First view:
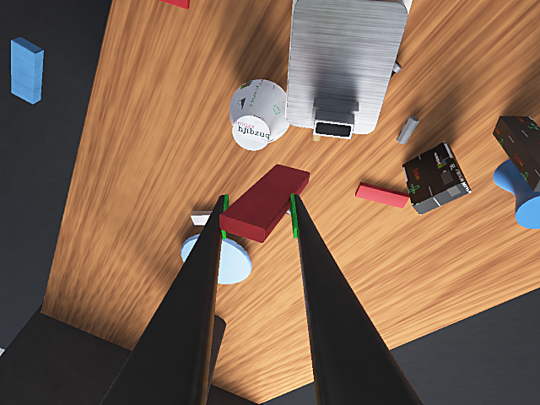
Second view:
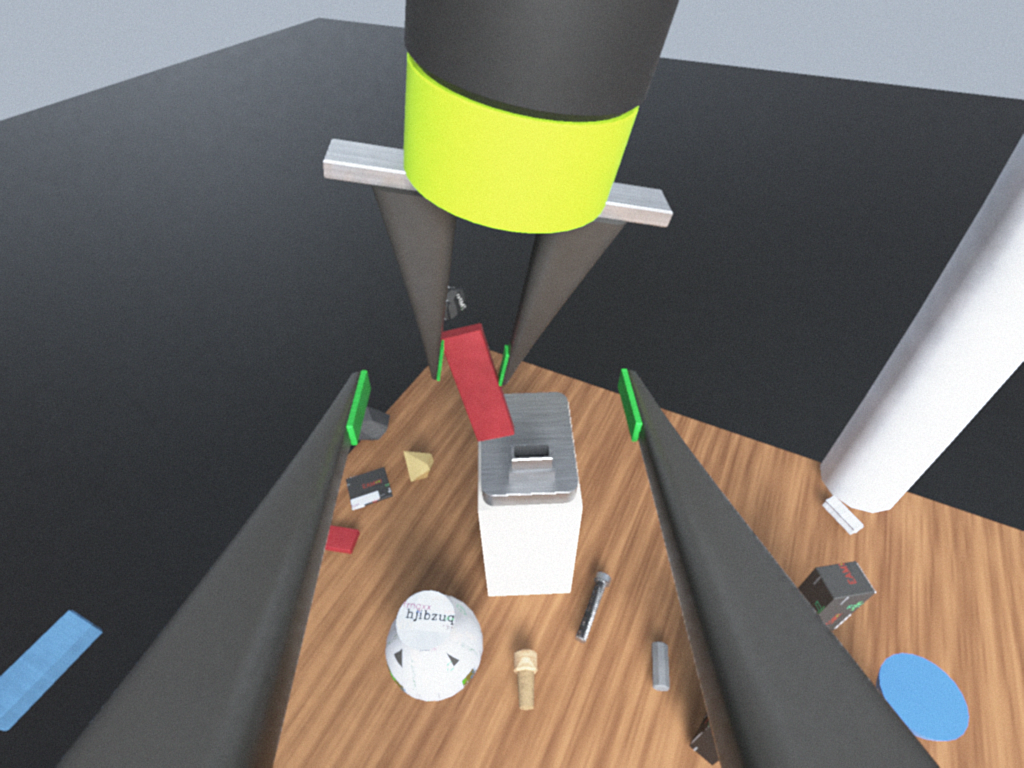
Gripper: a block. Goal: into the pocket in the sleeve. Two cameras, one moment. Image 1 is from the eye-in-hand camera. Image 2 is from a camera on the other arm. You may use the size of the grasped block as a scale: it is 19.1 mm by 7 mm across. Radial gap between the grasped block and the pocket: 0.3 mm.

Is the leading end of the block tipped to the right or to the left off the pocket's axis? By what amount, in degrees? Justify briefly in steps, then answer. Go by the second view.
Leading end at (496, 434)
50 mm back along its center line: (466, 350)
If it were straight, that would be at (491, 367)
The difference has a component of 26.2 px to the left
At about 2.28 px/mm, that's 26.2 / 2.28 = 11.5 mm
Its back end leans asin(11.5 / 50) = 13° that way, so its leading end points to the right
Answer: 13 degrees right
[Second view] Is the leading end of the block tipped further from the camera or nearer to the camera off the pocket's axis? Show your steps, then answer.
Leading end at (496, 434)
50 mm back along its center line: (466, 350)
If it were straight, that would be at (491, 367)
The difference has a component of 23.0 px further from the camera
At about 1.68 px/mm, that's 23.0 / 1.68 = 13.7 mm
Its back end leans asin(13.7 / 50) = 16° that way, so its leading end points nearer to the camera
Answer: nearer
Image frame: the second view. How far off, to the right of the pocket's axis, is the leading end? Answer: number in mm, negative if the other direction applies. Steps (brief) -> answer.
Leading end at (496, 434), pocket at (531, 451)
Gap along the axis ≈ 32.1 mm
Pushed straight in, it lands at (498, 467)
Its miss has a component of 33.5 px to the left
Scale that way ≈ 1.81 px/mm
Offset = 33.5 / 1.81 = 18.5 mm
Answer: -18.5
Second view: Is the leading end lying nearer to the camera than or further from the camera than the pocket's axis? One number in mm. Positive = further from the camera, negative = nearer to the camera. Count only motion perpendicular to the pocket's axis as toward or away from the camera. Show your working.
The second view: leading end at (496, 434), pocket at (531, 451)
The first view: leading end at (292, 173), pocket at (333, 129)
Let g be the gap along the axis, d the offset away from the second view's camera, and s the offset to the right in the second view
s ≈ -18.5 mm
In the second view it looks 8.0 mm out along the axis: 0.54 g + 0.84 d + 0.05 s = 8.0
In the first view it looks 23.3 mm out along the axis: 0.52 g - 0.84 d + 0.11 s = 23.3
Solving: g = 32.3 mm, d = -10.2 mm
Answer: -10.2
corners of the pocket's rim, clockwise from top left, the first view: (316, 121), (352, 125), (349, 137), (314, 133)
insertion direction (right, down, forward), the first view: [0.17, -0.69, 0.70]
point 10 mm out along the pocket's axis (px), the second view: (531, 441)
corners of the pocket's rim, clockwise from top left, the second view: (513, 446), (548, 444), (549, 456), (514, 457)
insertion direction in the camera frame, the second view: [0.02, 0.64, 0.77]
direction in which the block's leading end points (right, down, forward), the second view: [0.25, 0.80, 0.54]
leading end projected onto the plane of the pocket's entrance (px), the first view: (298, 139)
